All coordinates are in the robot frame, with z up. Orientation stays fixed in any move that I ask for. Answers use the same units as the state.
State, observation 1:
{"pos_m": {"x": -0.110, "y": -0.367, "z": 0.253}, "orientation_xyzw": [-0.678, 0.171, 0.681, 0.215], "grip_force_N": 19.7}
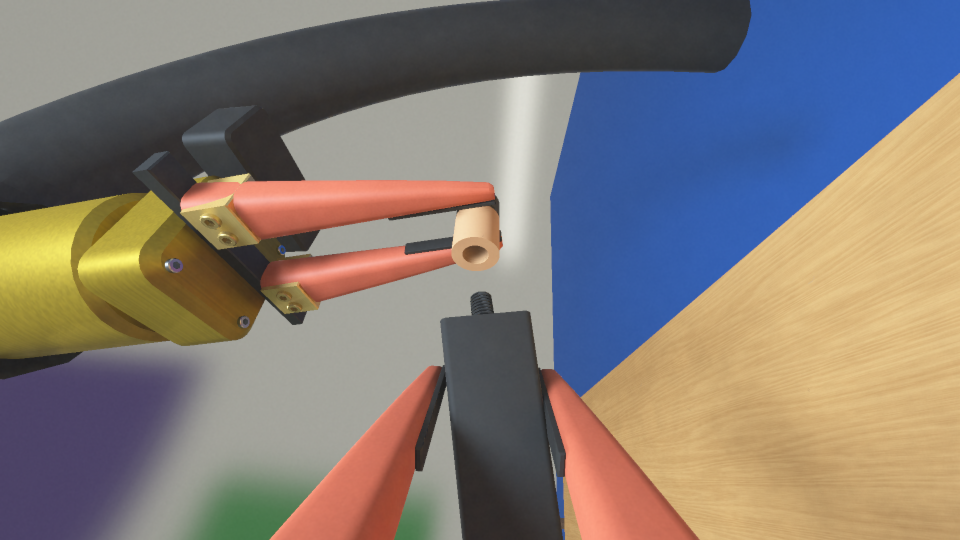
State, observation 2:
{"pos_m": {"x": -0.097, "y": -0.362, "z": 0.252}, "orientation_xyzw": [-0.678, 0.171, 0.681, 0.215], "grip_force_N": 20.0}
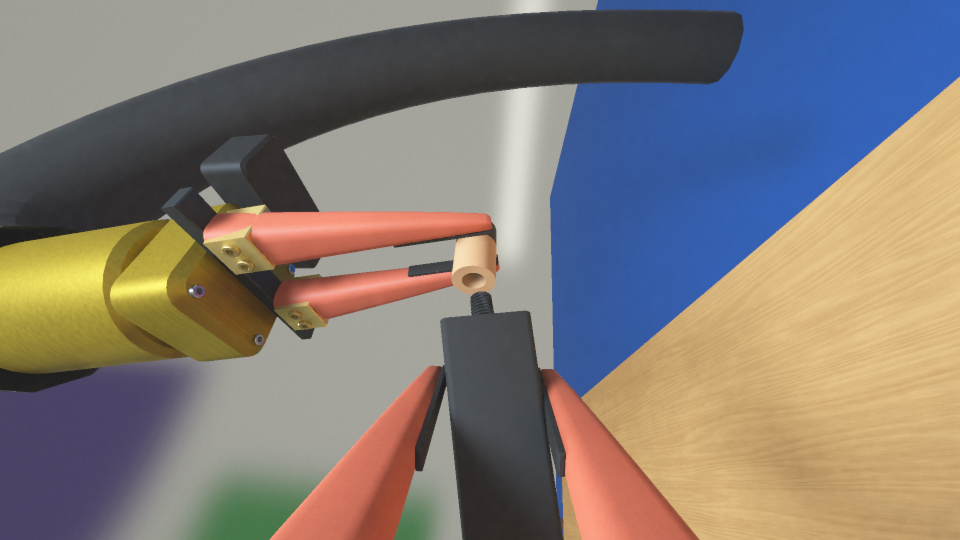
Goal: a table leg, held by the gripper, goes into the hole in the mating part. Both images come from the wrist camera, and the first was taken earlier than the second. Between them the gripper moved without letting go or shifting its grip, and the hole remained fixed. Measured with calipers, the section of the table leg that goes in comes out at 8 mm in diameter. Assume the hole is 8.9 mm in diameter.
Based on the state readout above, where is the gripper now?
{"x": -0.097, "y": -0.362, "z": 0.252}
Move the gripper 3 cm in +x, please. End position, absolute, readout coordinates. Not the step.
{"x": -0.067, "y": -0.362, "z": 0.252}
